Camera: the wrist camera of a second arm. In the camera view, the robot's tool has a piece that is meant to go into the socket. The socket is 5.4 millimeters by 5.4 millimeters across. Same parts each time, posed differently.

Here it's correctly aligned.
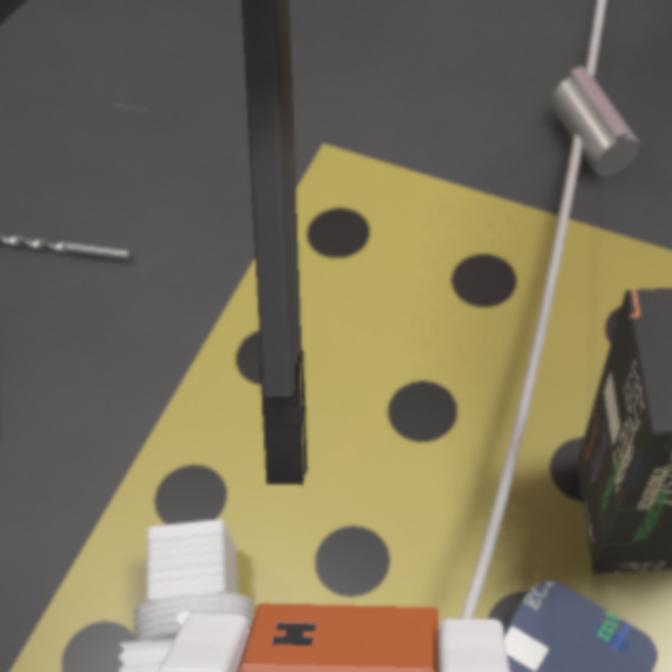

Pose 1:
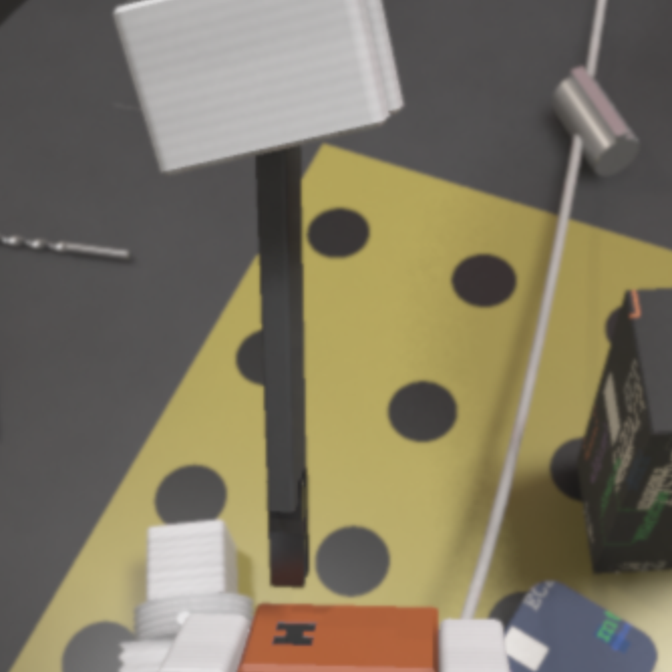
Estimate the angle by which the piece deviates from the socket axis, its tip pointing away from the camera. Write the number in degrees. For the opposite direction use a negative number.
-1
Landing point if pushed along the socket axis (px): (291, 617)

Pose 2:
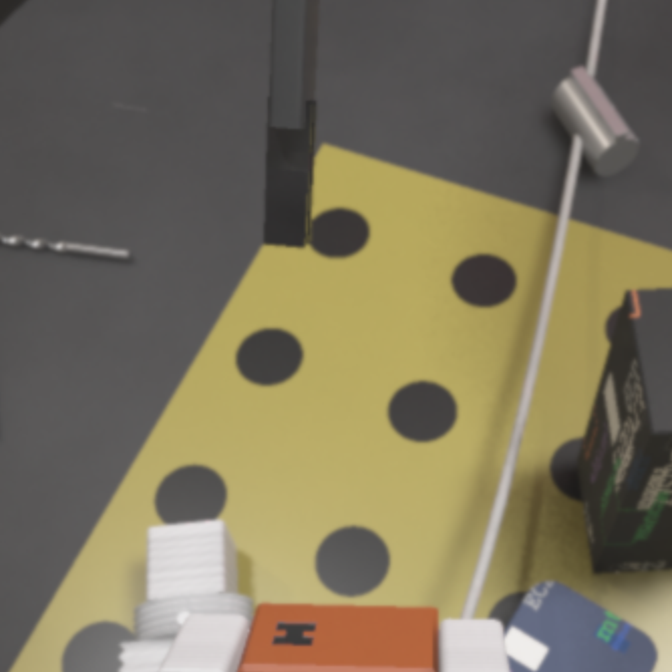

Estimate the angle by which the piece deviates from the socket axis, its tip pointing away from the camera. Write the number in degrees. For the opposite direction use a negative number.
-3
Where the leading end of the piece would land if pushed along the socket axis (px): (302, 629)

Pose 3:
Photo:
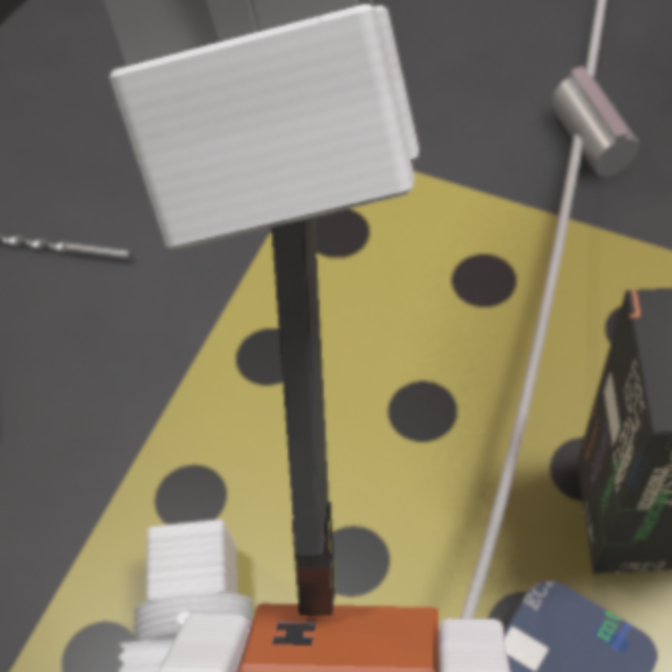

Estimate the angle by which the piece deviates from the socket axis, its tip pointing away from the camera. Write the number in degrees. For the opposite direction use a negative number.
8
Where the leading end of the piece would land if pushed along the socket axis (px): (318, 617)

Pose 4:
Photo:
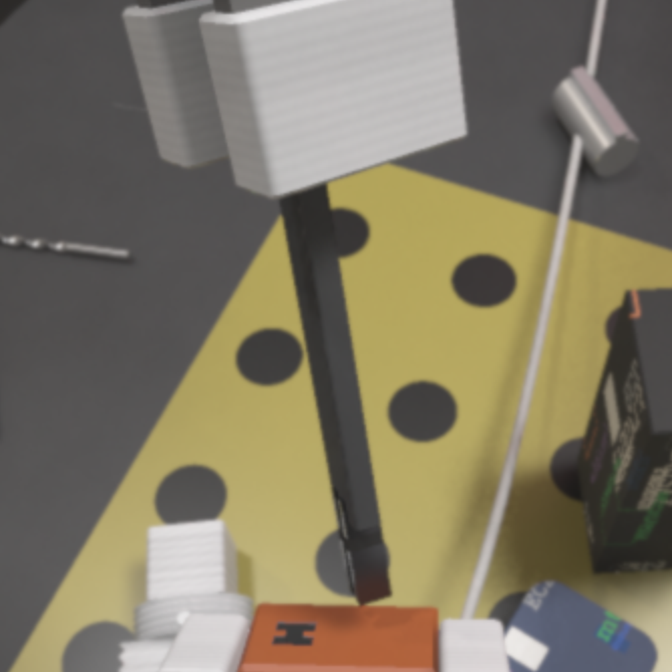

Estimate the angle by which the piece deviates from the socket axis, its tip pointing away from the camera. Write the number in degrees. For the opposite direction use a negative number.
1
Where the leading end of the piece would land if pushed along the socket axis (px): (370, 629)

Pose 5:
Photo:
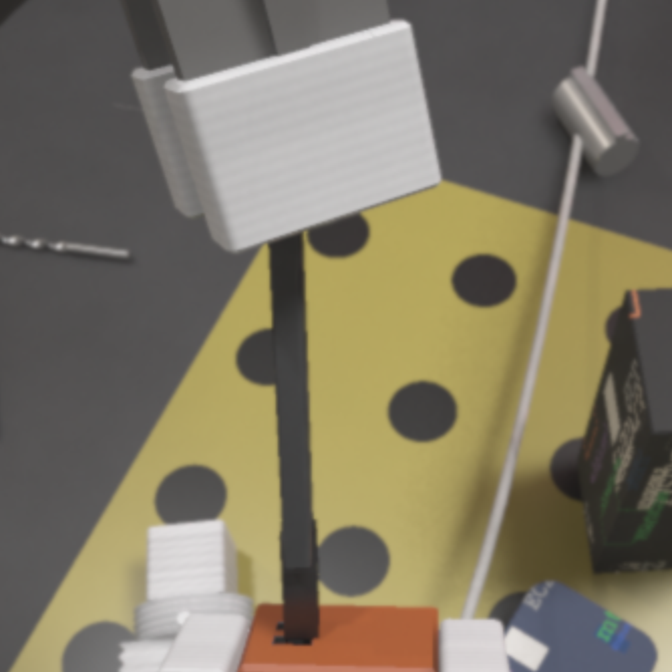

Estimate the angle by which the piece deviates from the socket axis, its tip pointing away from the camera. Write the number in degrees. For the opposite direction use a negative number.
0
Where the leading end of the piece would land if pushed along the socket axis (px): (302, 631)

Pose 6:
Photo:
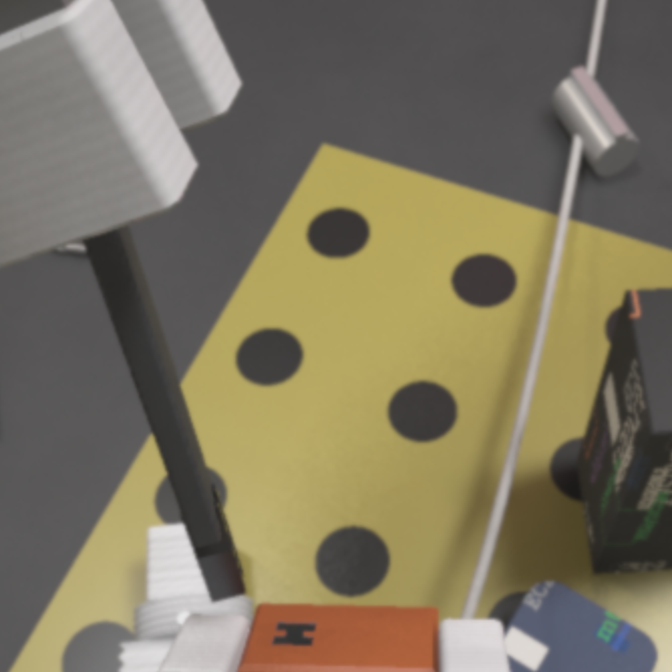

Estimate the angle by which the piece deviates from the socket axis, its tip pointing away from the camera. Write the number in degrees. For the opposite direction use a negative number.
15
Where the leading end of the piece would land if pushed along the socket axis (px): (231, 631)

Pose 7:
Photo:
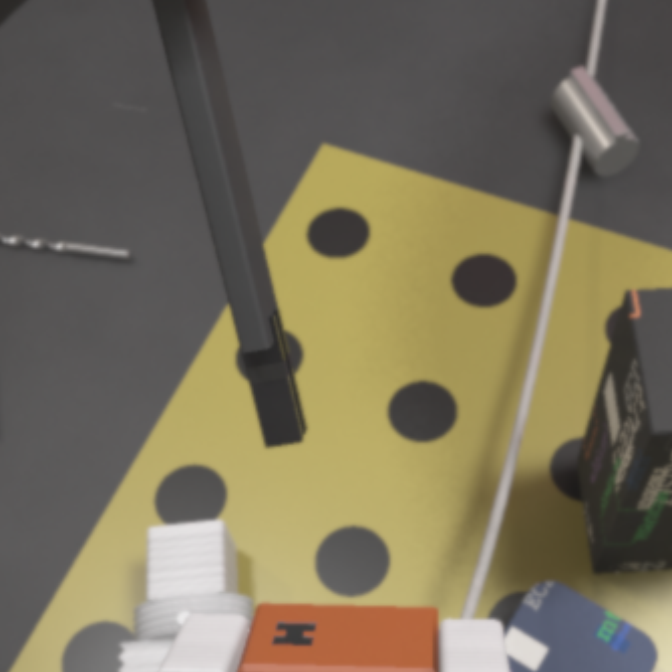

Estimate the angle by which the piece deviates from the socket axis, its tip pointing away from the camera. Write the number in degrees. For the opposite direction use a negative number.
-5
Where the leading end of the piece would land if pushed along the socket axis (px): (295, 633)
